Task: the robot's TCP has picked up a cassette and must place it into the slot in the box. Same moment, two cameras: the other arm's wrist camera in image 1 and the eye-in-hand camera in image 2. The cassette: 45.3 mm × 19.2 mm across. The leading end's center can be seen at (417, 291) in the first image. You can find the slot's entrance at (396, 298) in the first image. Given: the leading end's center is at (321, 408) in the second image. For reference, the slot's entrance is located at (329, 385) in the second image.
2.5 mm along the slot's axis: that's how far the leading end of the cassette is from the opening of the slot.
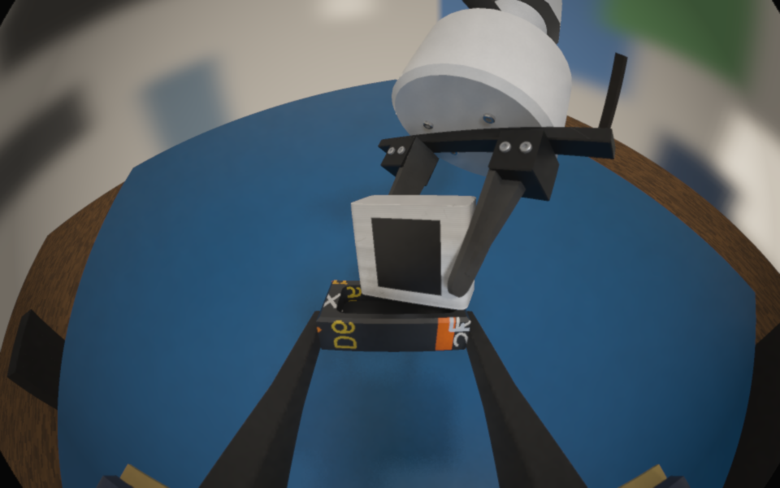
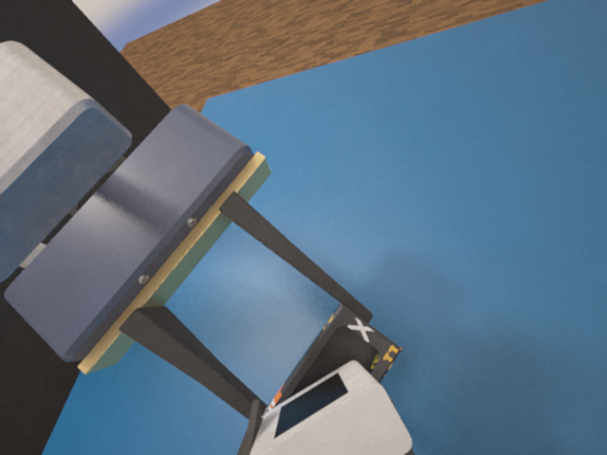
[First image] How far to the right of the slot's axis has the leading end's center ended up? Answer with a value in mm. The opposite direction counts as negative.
8.6
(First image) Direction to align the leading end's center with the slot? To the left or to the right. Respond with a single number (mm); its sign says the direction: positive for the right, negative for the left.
-8.6
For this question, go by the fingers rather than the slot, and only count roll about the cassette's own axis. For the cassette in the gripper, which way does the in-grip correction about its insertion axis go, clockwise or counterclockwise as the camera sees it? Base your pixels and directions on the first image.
clockwise
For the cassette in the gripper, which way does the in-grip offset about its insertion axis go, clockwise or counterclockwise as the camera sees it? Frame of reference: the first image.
counterclockwise
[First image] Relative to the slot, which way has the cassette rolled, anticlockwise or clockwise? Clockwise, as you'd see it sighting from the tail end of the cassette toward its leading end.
clockwise
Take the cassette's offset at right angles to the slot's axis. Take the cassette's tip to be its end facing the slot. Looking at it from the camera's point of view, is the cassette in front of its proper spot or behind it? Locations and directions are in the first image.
behind
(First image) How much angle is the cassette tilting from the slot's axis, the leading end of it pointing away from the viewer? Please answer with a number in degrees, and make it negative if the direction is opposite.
-2.5
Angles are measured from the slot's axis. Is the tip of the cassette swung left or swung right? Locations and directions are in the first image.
It's swung right.
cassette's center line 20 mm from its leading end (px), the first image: (415, 246)
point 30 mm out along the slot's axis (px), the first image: (396, 229)
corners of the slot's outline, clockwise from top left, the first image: (343, 284), (449, 284), (458, 312), (334, 313)
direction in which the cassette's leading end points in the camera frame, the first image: [0.07, 0.95, 0.30]
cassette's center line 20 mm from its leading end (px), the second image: (324, 429)
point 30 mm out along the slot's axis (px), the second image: (330, 413)
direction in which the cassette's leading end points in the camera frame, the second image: [0.00, 0.28, 0.96]
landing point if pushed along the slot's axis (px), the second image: (321, 406)
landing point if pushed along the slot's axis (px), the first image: (417, 296)
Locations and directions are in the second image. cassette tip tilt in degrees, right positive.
-4.6
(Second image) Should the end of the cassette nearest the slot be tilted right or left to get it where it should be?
right
